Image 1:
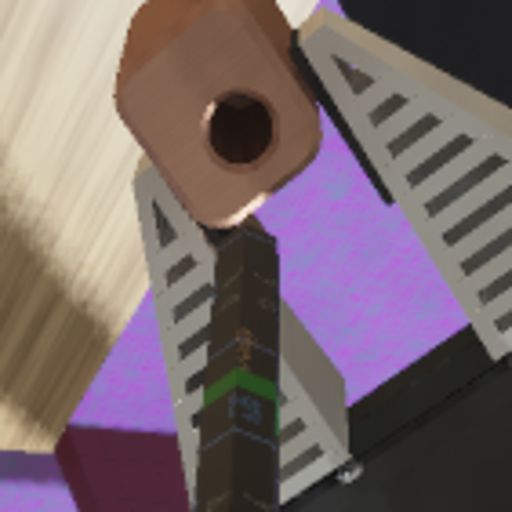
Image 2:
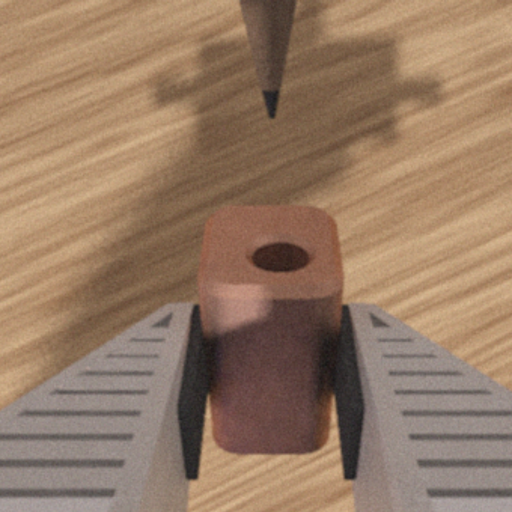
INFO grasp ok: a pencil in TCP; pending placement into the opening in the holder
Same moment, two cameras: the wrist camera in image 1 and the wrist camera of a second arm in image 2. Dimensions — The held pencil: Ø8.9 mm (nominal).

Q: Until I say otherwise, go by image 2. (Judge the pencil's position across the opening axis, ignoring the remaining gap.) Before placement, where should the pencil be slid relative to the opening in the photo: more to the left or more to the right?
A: It should be slid more to the right.
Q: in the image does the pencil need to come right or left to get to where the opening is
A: right
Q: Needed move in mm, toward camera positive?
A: -4.4 mm
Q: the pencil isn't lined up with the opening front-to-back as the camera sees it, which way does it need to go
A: back, away from the camera
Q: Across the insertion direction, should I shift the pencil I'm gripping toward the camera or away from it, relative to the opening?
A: I should shift it away from the camera.
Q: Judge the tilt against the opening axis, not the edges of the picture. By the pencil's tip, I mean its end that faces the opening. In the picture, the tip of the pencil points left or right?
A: right
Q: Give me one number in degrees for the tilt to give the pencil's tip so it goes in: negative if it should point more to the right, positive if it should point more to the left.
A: +2°
